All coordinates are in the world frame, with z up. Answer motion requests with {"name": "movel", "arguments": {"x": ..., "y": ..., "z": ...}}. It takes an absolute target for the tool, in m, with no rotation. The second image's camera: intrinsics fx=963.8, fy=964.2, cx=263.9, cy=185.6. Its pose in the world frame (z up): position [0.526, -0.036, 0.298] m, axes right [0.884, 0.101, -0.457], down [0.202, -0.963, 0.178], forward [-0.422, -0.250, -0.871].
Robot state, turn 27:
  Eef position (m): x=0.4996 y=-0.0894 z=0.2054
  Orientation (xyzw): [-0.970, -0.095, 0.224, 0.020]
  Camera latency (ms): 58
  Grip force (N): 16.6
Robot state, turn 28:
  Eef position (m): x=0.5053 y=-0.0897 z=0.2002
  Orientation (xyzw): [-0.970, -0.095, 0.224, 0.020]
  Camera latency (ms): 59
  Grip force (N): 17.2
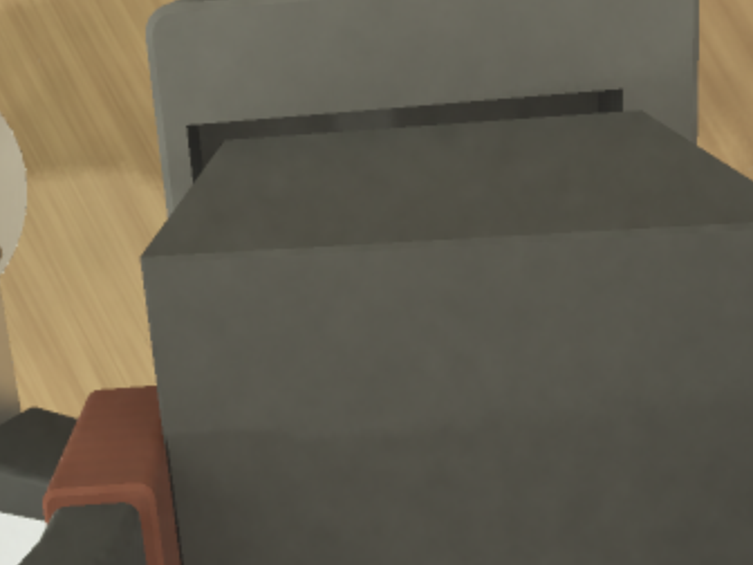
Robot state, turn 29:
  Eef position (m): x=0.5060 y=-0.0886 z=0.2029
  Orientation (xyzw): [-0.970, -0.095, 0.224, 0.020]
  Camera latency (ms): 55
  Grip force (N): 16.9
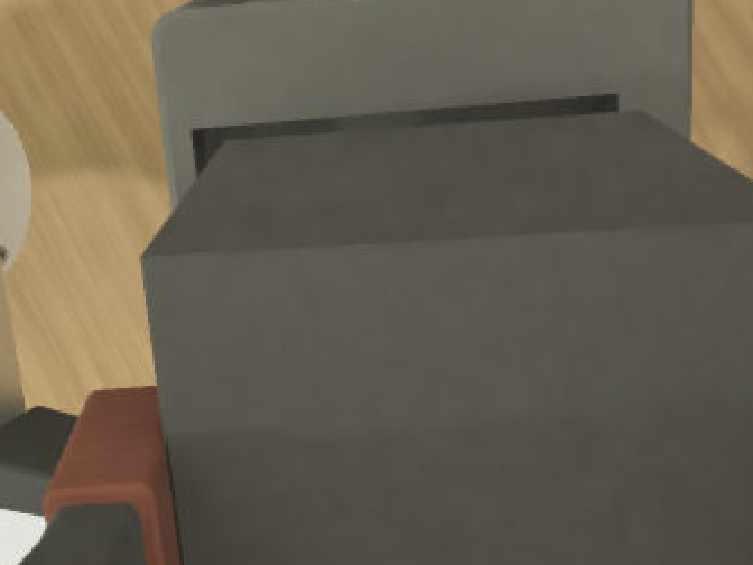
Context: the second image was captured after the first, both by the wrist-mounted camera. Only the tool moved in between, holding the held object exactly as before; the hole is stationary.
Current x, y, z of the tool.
x=0.5060 y=-0.0886 z=0.2029

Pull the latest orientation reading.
[-0.970, -0.095, 0.224, 0.020]

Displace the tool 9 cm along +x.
{"name": "movel", "arguments": {"x": 0.5960, "y": -0.0886, "z": 0.2029}}

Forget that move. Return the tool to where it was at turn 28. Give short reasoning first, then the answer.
Now at x=0.5060 y=-0.0886 z=0.2029
Move by x=-0.0007 y=-0.0011 z=-0.0027
x: 0.5060 - 0.0007 = 0.5053
y: -0.0886 - 0.0011 = -0.0897
z: 0.2029 - 0.0027 = 0.2002
=> {"name": "movel", "arguments": {"x": 0.5053, "y": -0.0897, "z": 0.2002}}
